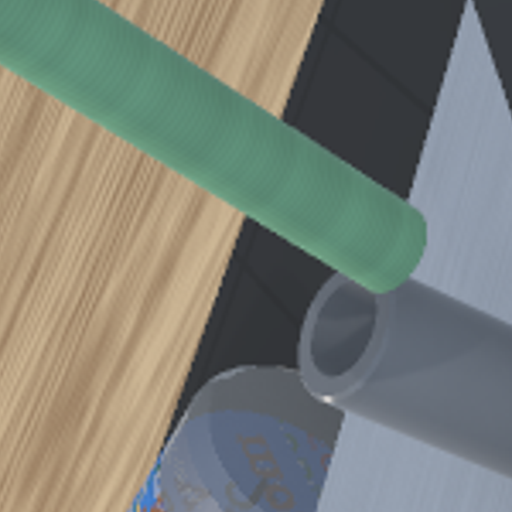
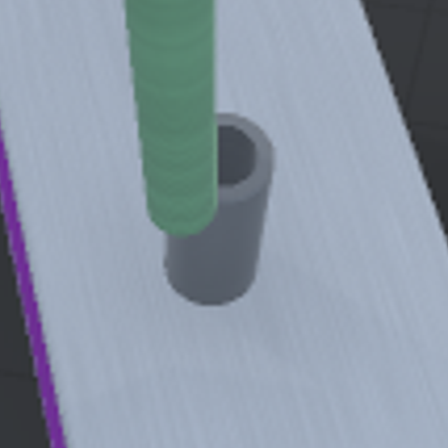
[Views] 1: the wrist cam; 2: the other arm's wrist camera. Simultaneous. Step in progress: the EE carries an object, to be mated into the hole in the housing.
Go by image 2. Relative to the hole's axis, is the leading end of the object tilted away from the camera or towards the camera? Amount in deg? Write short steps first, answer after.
Leading end at (181, 204)
30 mm back along its center line: (174, 73)
If it were straight, that would be at (190, 49)
The difference has a component of 24.2 px towards the camera
At about 8.7 px/mm, that's 24.2 / 8.7 = 2.8 mm
Its tail end leans asin(2.8 / 30) = 5° that way, so its leading end points away from the camera
=> away, 5 deg
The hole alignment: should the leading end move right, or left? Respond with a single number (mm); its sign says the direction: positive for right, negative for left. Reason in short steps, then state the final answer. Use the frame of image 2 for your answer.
Leading end at (181, 204), hole at (221, 155)
Gap along the axis ≈ 2.2 mm
Pushed straight in, it lands at (181, 213)
Its miss has a component of 35.8 px left
Scale that way ≈ 8.61 px/mm
Offset = 35.8 / 8.61 = 4.2 mm
=> 4.2
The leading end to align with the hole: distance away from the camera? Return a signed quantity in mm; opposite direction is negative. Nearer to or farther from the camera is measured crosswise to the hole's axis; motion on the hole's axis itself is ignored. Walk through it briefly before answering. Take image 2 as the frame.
Image 2: leading end at (181, 204), hole at (221, 155)
Image 1: leading end at (392, 249), hole at (343, 327)
Let g be the gap along the axis, d the offset away from image 2's camera, and s the offset to the right in image 2
s ≈ -4.2 mm
In image 2 it looks -6.0 mm out along the axis: 0.52 g + 0.85 d + 0.02 s = -6.0
In image 1 it looks -1.4 mm out along the axis: 0.8 g + 0.08 d + 0.59 s = -1.4
Solving: g = 2.2 mm, d = -8.3 mm
=> 8.3
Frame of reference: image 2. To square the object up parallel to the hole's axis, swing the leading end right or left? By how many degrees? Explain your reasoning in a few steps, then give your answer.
Leading end at (181, 204)
30 mm back along its center line: (174, 73)
If it were straight, that would be at (190, 49)
The difference has a component of 13.8 px left
At about 10.64 px/mm, that's 13.8 / 10.64 = 1.3 mm
Its tail end leans asin(1.3 / 30) = 2° that way, so its leading end points right
=> left, 2 deg
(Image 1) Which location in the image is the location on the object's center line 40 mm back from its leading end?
(56, 36)
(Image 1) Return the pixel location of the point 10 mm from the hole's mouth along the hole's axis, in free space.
(258, 290)
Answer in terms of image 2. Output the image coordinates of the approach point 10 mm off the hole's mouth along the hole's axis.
(226, 108)
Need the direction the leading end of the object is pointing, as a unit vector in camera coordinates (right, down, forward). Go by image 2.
[-0.06, 0.40, 0.91]
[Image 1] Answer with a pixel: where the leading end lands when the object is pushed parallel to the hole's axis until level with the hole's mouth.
(410, 257)
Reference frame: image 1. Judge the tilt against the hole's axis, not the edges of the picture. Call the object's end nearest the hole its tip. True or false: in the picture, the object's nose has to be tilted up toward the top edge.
True
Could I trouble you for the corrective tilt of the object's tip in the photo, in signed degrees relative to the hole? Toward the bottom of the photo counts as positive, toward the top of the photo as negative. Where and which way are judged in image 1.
-5°
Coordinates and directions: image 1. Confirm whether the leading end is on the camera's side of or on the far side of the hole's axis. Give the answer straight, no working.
camera's side
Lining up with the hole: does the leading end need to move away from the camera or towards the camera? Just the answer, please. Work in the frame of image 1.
away
